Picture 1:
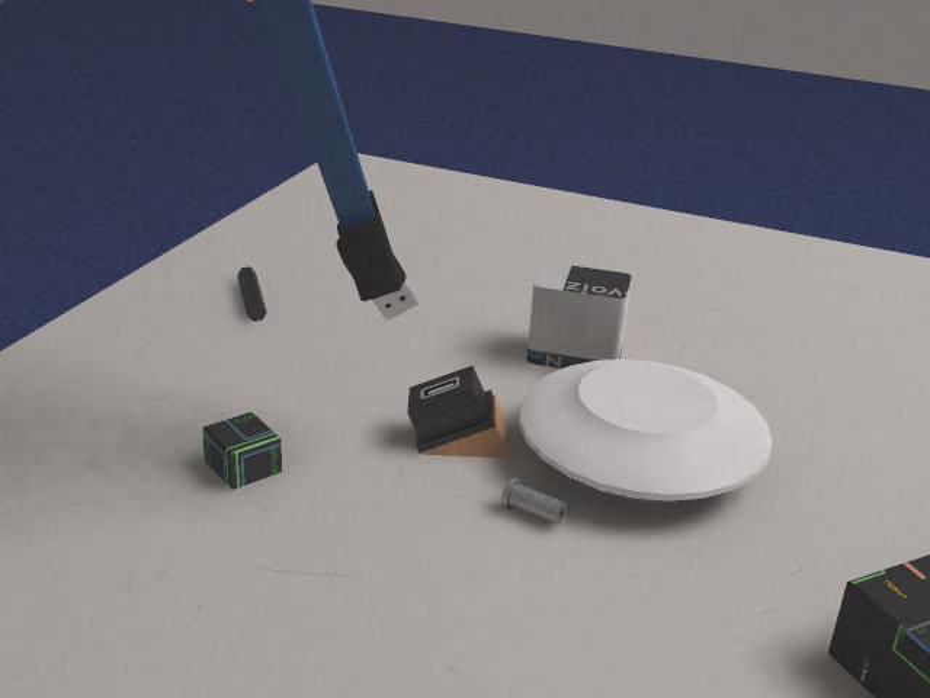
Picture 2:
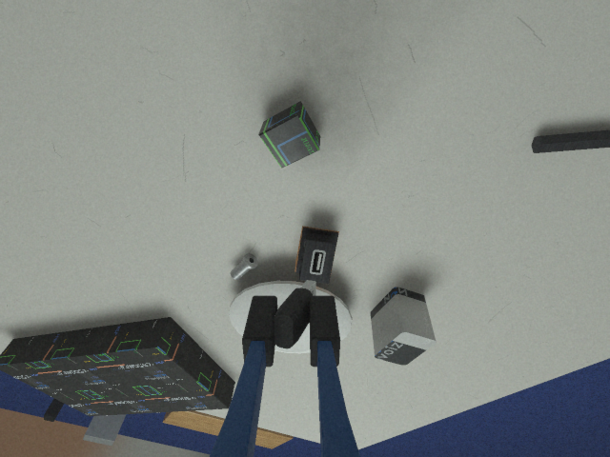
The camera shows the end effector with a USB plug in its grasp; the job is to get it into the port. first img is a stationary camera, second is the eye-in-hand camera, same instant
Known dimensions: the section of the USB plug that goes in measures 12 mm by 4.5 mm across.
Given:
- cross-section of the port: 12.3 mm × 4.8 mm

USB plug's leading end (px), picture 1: [401, 309]
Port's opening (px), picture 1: [440, 388]
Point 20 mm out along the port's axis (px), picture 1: [417, 340]
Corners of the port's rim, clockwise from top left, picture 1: [423, 390], [456, 378], [456, 385], [423, 397]
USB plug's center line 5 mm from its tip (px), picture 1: [394, 299]
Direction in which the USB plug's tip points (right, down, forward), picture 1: [0.38, 0.62, 0.69]
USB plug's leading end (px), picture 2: [311, 292]
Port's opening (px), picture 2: [317, 262]
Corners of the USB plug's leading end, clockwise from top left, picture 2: [306, 279], [316, 280], [315, 306], [306, 304]
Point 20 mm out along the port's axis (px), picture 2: [319, 278]
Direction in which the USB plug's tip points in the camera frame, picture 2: [0.30, -0.21, 0.93]
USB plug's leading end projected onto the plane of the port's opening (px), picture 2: [310, 262]
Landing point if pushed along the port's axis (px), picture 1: [441, 393]

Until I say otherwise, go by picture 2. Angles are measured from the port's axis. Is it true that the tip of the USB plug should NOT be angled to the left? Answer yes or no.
no

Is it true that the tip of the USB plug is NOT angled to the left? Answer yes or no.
yes

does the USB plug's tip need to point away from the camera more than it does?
no

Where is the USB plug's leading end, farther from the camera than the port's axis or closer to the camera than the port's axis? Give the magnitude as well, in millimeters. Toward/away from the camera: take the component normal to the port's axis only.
Closer, 0.4 mm

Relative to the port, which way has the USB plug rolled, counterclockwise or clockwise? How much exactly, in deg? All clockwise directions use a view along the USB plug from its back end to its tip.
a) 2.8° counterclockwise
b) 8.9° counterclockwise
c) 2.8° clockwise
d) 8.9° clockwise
b

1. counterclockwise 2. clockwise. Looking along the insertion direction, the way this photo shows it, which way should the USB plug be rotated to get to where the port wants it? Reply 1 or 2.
2

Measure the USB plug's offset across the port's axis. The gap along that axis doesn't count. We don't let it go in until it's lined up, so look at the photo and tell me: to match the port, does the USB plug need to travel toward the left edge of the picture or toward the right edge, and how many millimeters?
Toward the right edge, 4.2 mm
